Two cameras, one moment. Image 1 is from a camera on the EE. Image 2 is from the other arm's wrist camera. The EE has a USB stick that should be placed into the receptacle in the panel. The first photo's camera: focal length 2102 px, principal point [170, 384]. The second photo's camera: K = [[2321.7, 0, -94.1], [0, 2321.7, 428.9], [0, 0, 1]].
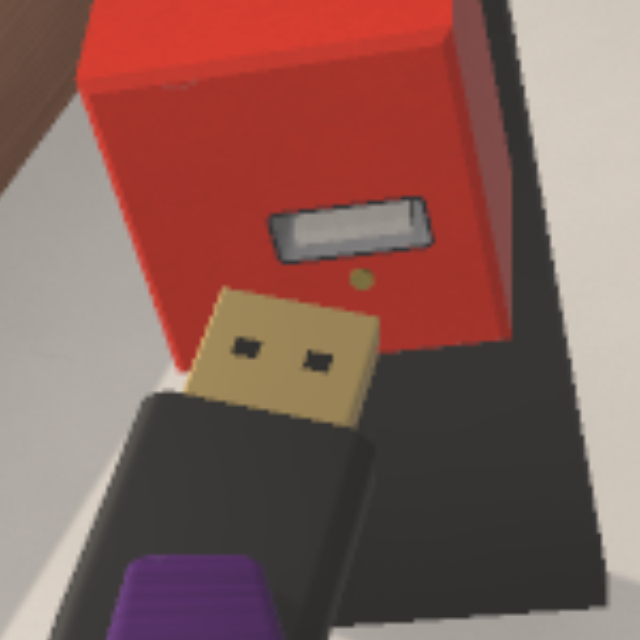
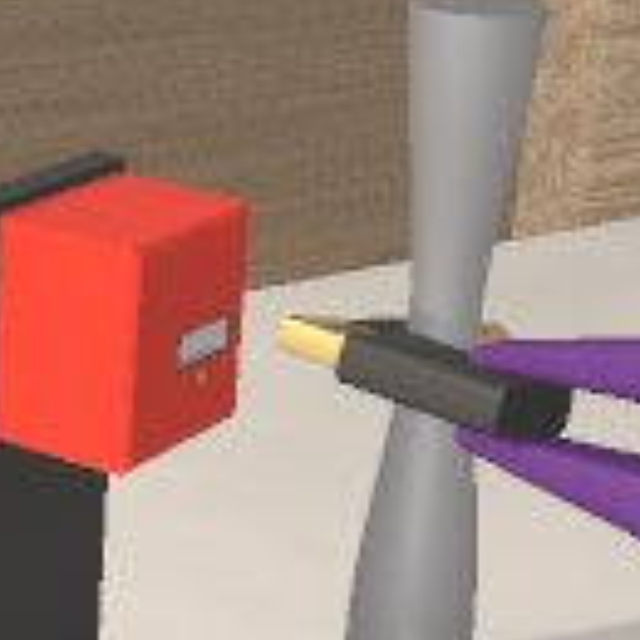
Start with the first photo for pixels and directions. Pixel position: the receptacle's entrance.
[350, 230]
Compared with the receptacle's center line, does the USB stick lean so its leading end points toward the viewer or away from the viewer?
toward
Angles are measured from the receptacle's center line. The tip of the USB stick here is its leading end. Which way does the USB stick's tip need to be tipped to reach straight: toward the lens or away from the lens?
Away from the lens, by 2.8°.
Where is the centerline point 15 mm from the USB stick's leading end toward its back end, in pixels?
[248, 471]
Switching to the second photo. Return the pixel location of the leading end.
[305, 331]
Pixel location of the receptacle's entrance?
[203, 342]
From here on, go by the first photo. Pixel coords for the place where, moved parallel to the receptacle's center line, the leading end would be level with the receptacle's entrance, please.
[314, 176]
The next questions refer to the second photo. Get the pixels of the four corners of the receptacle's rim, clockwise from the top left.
[181, 337], [227, 315], [225, 346], [179, 369]
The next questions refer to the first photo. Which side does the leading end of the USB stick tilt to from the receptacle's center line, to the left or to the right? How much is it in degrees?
right, 10.2°
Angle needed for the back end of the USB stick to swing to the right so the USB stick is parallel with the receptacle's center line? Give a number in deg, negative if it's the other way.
10.2
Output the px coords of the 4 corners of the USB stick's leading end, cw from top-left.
[222, 285], [381, 315], [378, 357], [222, 327]
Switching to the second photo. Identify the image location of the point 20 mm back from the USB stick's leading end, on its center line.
[424, 373]
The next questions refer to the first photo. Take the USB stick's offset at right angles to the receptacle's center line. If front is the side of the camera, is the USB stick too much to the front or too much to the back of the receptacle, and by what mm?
Too much to the front, 5.4 mm.
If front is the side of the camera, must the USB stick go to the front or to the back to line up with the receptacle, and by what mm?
To the back, 5.4 mm.
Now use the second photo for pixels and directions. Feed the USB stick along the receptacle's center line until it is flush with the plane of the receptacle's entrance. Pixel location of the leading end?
[199, 304]
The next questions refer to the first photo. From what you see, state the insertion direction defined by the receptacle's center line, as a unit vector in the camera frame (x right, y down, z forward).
[0.11, -0.71, 0.70]
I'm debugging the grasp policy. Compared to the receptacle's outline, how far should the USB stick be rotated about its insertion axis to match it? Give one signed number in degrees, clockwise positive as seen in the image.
-13.5°
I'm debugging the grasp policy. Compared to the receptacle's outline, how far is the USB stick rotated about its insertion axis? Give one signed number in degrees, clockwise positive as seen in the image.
13.5°
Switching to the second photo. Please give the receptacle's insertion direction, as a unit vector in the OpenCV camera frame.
[-0.78, -0.25, 0.58]
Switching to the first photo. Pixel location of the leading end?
[300, 321]
